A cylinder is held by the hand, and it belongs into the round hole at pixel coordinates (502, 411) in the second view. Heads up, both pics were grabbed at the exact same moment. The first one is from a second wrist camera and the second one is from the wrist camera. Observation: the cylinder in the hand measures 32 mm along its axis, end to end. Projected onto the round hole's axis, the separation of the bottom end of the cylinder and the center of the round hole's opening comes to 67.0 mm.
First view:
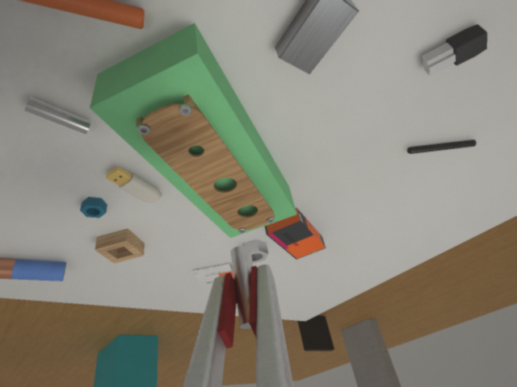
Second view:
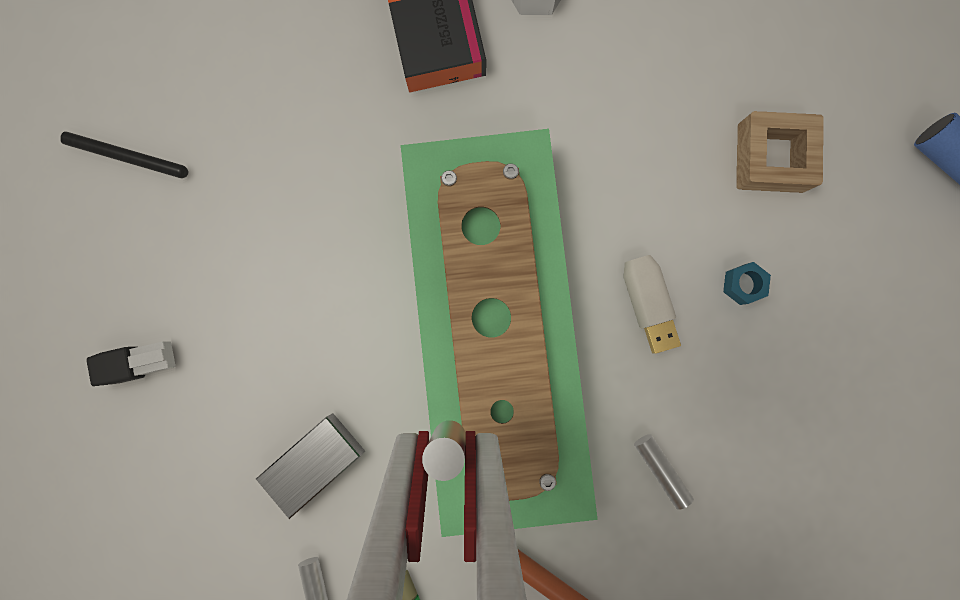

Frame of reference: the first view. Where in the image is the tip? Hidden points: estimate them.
[240, 250]

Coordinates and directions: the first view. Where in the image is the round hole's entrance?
[196, 151]

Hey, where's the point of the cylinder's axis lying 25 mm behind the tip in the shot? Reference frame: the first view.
[248, 307]

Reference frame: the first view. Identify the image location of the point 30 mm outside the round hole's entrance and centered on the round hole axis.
[199, 193]

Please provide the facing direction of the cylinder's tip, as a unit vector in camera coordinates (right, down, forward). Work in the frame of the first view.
[-0.16, -0.80, 0.58]

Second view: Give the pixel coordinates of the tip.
[449, 437]

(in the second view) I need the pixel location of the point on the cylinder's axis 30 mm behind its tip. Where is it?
[443, 457]

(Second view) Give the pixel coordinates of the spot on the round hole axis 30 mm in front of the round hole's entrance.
[506, 423]

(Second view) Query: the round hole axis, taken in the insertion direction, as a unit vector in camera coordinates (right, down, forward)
[0.01, 0.07, 1.00]

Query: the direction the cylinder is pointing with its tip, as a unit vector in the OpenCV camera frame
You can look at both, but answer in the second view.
[0.00, 0.10, 1.00]

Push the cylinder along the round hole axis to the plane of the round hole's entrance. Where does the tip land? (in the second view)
[458, 407]

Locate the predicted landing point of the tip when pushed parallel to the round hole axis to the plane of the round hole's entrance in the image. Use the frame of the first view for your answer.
[225, 144]

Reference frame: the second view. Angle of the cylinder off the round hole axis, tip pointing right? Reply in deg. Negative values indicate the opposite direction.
0

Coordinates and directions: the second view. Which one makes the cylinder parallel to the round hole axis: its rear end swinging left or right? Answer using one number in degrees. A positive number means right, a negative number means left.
0

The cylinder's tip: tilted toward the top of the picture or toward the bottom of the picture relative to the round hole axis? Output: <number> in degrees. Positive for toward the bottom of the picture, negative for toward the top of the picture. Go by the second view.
+1

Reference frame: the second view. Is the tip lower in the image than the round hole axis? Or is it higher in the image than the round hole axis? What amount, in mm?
higher, 2 mm
